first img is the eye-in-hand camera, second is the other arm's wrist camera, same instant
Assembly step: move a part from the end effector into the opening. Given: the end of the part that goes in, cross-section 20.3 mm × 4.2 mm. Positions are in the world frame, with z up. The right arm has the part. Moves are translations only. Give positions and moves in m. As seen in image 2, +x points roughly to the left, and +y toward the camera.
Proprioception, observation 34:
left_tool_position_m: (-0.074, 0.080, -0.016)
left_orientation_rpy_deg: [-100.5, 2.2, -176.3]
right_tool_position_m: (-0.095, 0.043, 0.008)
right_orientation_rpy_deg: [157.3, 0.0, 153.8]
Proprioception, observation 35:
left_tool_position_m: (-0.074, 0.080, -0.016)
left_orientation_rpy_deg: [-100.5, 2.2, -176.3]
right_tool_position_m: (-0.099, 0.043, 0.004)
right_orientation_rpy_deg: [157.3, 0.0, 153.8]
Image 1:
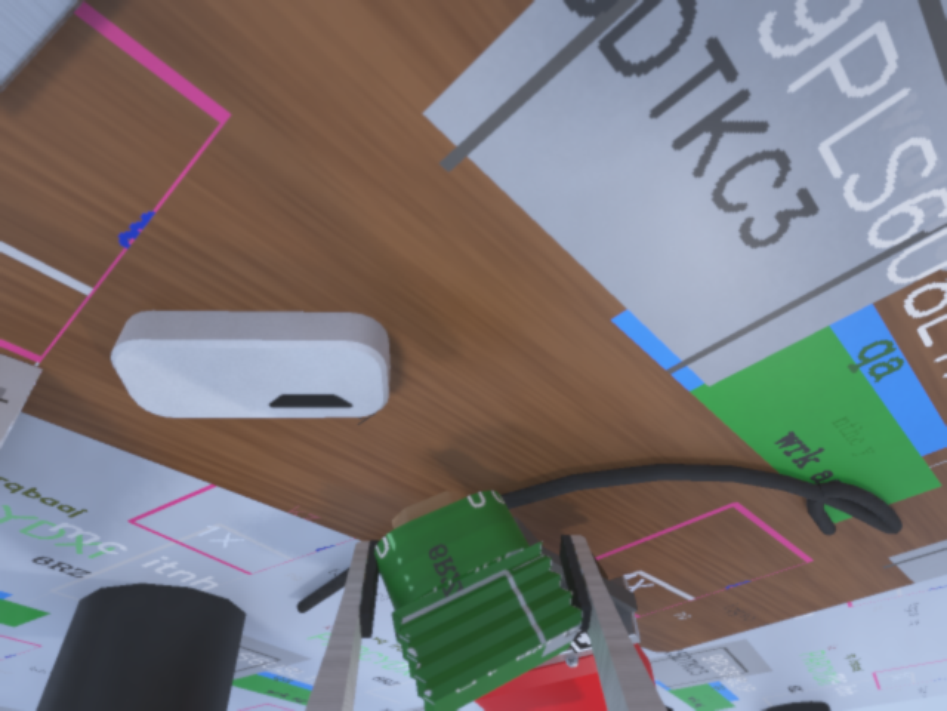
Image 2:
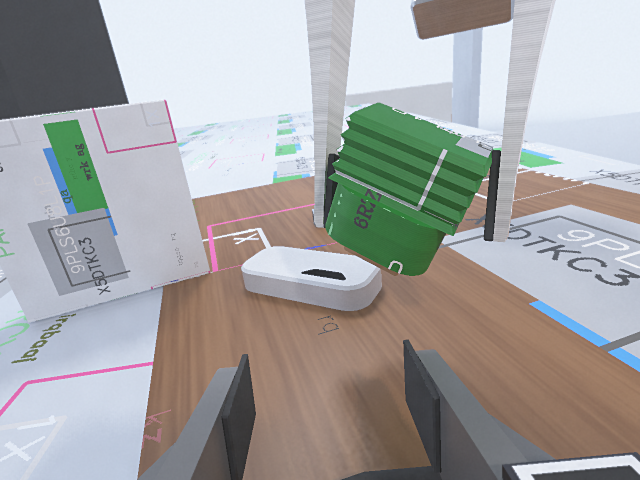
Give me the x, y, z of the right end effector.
(-0.099, 0.043, 0.004)
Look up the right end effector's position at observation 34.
(-0.095, 0.043, 0.008)
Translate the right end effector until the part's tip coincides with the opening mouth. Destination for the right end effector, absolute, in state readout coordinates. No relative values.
(-0.081, 0.012, -0.016)
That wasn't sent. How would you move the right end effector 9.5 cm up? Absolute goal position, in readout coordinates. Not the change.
(-0.099, 0.043, 0.099)
